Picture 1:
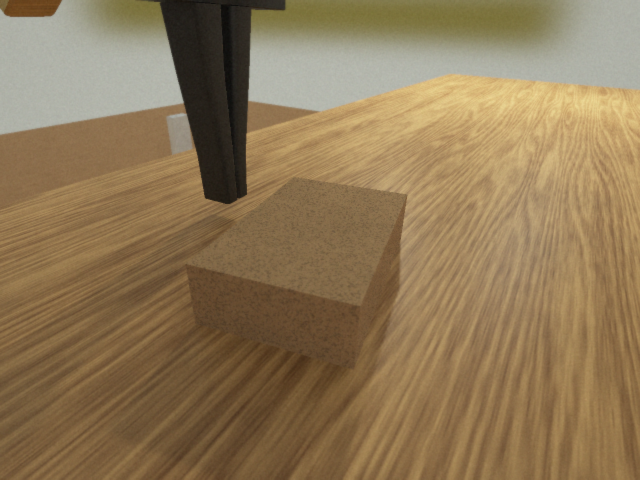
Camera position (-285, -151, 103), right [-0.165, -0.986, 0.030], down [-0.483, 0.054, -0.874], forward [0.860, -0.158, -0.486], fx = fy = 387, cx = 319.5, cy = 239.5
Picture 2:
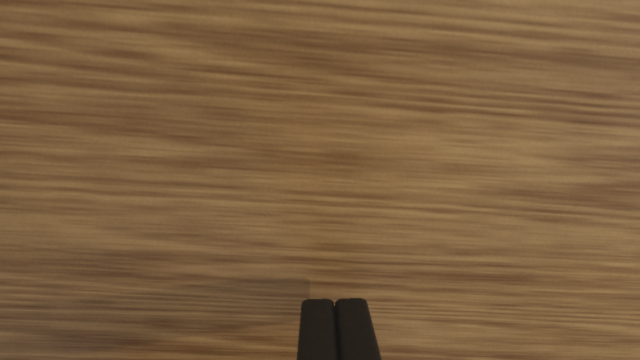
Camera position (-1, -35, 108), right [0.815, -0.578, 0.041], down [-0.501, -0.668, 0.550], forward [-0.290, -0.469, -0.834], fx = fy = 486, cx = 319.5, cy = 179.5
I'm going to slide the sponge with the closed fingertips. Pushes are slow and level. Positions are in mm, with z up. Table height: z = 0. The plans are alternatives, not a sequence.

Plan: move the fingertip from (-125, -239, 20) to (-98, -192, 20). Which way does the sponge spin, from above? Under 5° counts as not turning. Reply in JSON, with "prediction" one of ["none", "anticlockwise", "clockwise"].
{"prediction": "anticlockwise"}

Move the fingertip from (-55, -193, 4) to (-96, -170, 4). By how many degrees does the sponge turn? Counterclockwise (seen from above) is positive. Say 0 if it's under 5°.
11

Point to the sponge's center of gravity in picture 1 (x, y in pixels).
(316, 249)

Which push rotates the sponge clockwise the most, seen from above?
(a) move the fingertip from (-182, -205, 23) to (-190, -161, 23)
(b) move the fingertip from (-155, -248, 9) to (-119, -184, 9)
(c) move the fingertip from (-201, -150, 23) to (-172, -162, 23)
(a)

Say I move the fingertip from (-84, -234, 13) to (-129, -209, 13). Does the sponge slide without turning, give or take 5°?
No.
